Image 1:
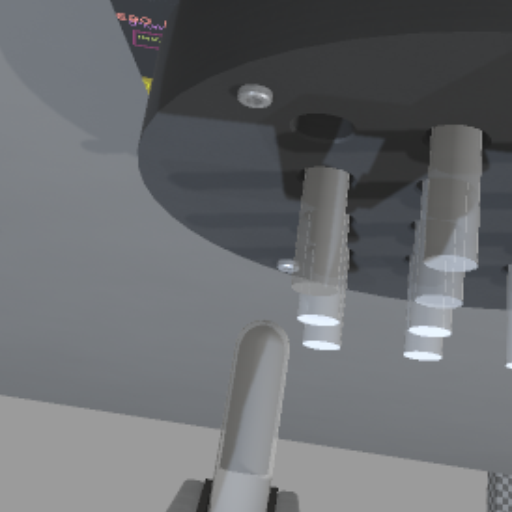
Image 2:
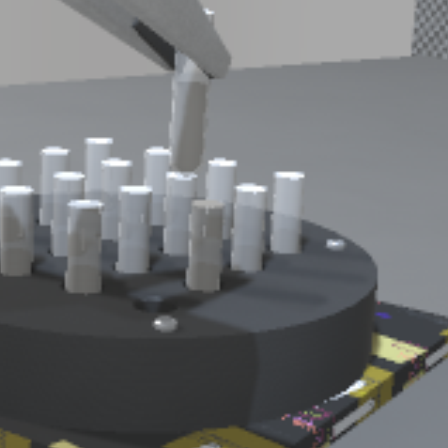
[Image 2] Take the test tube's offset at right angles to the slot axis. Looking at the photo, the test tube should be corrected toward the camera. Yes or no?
No

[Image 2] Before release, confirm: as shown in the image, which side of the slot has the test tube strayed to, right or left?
Right

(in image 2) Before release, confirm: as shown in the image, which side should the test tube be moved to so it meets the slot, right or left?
Left

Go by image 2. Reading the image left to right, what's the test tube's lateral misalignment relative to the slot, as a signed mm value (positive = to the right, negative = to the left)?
+5.9 mm
